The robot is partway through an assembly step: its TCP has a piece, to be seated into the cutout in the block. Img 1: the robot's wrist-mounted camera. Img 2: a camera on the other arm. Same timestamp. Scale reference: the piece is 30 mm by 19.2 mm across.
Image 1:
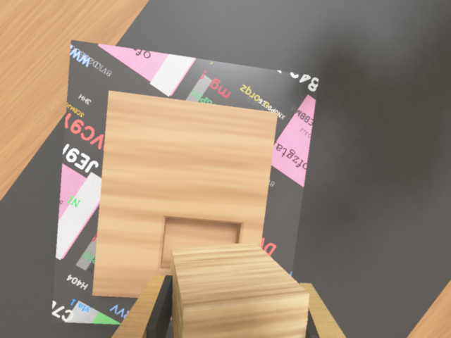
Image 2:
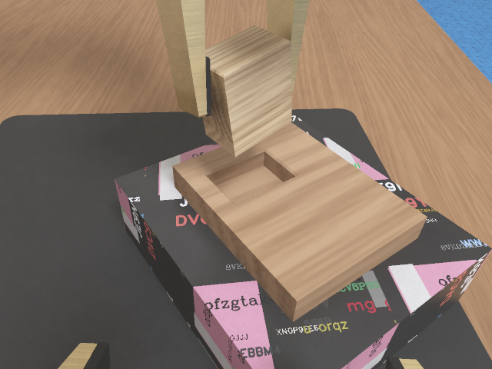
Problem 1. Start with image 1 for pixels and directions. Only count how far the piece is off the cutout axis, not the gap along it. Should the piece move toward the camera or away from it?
away
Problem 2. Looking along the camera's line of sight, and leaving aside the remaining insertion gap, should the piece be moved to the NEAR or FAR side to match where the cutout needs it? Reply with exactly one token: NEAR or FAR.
FAR
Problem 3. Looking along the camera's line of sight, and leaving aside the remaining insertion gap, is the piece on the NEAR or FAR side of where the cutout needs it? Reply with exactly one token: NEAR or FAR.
NEAR
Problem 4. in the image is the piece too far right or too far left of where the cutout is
too far right
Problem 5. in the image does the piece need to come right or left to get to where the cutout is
left
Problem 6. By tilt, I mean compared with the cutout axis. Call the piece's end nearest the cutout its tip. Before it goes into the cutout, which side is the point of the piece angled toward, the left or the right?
It's angled toward the left.
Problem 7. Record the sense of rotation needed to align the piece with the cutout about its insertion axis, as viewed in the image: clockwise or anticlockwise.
clockwise
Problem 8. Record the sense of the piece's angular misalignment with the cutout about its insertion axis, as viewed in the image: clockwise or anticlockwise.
anticlockwise
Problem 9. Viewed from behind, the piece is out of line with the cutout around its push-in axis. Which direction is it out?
Counterclockwise
